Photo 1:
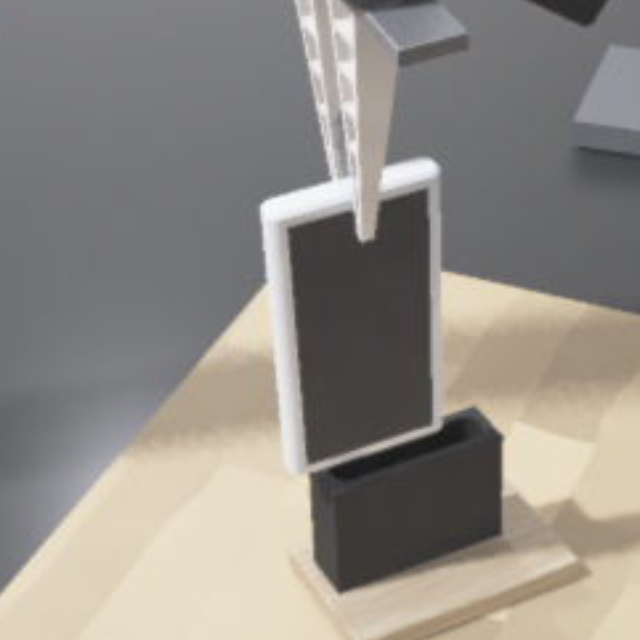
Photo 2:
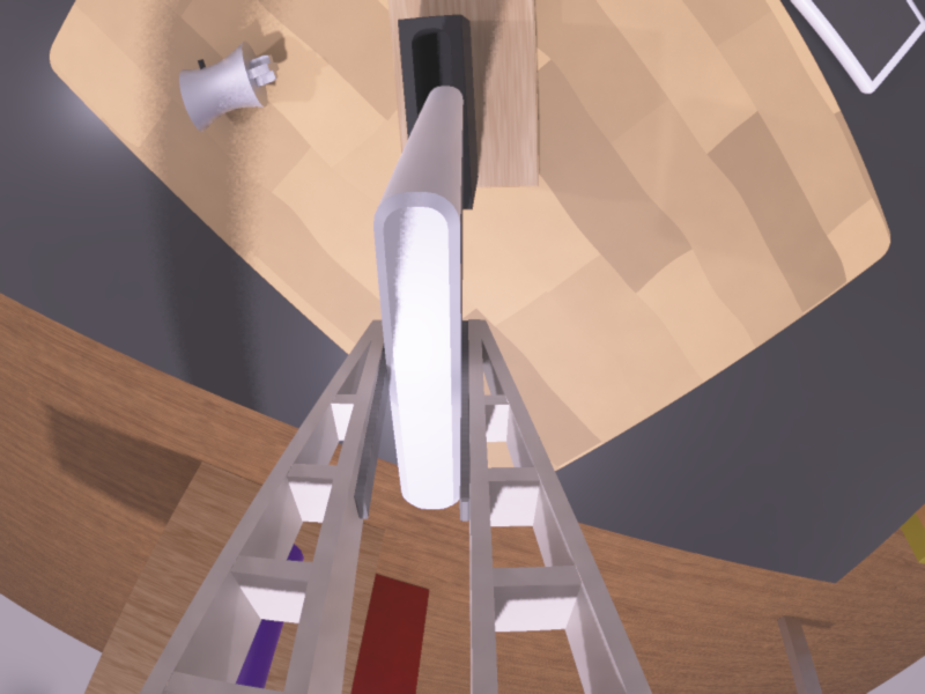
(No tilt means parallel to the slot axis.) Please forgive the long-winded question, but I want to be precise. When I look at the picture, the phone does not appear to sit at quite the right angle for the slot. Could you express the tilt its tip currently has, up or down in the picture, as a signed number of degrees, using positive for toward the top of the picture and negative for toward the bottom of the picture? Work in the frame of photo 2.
+2.4°
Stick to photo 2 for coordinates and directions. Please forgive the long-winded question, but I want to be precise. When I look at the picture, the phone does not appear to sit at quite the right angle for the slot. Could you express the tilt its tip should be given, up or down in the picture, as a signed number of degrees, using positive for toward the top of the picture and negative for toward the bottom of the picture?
-2.4°
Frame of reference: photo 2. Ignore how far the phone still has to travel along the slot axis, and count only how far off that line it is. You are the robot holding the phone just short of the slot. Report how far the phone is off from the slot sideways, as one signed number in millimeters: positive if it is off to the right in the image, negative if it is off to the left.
+4.4 mm
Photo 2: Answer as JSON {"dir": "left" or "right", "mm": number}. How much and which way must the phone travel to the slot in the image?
{"dir": "left", "mm": 4.4}
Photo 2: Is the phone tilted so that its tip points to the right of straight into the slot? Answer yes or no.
no
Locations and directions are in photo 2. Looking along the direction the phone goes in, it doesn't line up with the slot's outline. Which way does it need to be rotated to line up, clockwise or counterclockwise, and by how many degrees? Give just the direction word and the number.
counterclockwise 3.3
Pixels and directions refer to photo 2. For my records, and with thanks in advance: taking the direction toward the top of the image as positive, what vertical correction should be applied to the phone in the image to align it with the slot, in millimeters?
+18.4 mm
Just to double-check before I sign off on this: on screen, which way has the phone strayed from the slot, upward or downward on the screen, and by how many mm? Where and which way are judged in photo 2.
Downward, 18.4 mm
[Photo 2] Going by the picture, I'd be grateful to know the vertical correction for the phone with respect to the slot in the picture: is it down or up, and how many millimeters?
Up, 18.4 mm
